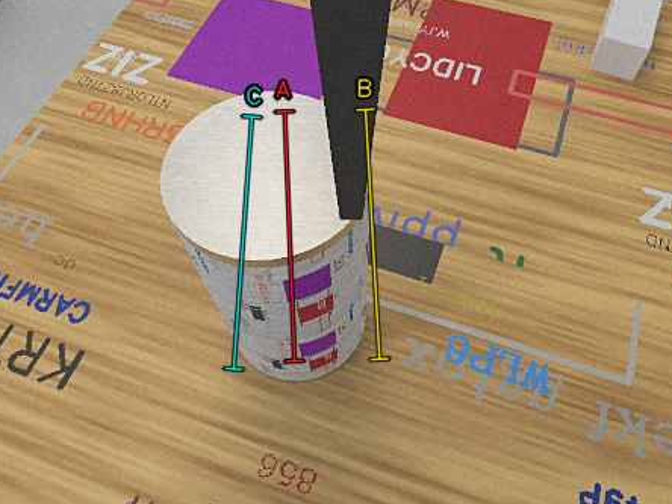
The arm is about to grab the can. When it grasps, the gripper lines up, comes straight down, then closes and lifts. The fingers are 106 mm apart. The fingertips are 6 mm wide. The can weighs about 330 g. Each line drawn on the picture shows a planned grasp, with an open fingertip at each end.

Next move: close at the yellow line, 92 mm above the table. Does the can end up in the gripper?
No.
